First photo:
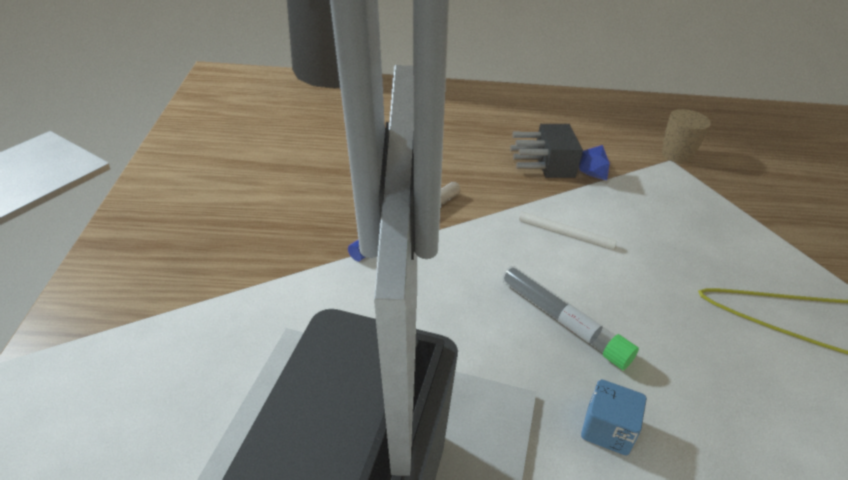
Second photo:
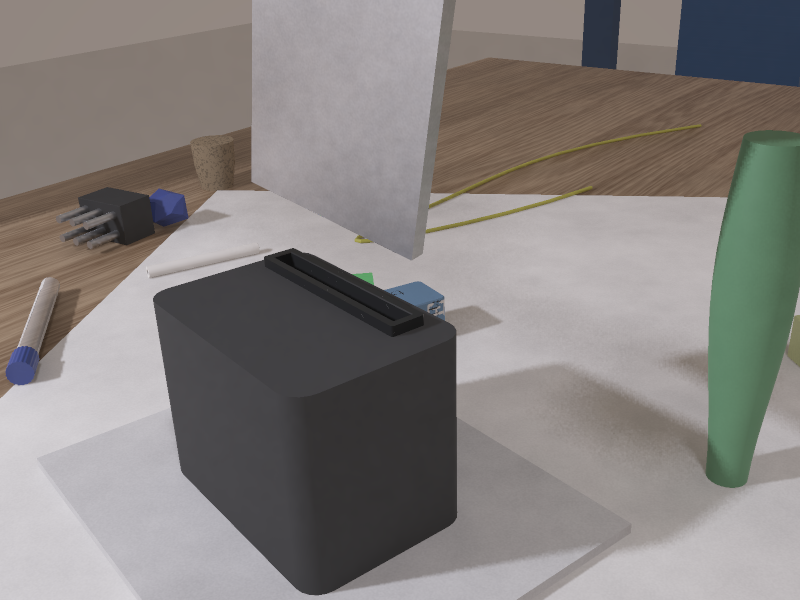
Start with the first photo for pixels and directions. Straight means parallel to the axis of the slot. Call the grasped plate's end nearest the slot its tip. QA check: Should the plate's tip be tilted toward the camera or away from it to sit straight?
The tip should be tilted 12° toward the camera.

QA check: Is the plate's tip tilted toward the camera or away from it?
The tip is tilted 12° away from the camera.

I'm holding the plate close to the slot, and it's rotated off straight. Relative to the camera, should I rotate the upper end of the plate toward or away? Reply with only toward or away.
away

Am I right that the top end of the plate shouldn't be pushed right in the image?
No

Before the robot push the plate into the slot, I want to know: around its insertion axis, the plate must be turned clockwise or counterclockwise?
Clockwise
